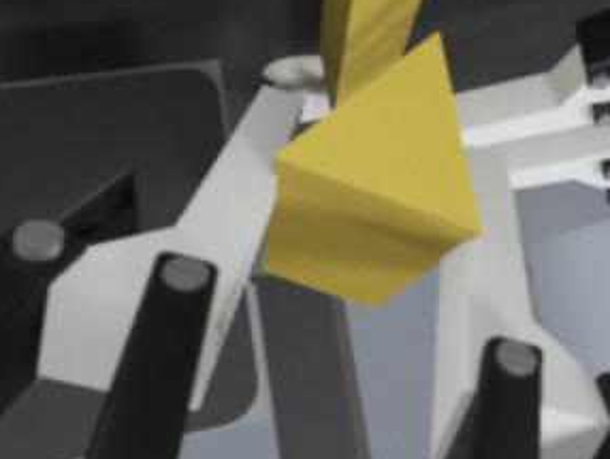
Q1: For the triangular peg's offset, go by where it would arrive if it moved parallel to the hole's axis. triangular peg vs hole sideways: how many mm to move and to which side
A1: 56.9 mm, left
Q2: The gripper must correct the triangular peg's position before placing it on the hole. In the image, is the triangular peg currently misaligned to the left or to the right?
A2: To the right
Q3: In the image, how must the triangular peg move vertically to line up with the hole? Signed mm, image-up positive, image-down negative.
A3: +9.6 mm
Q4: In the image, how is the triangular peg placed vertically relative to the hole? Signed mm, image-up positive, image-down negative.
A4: -9.6 mm
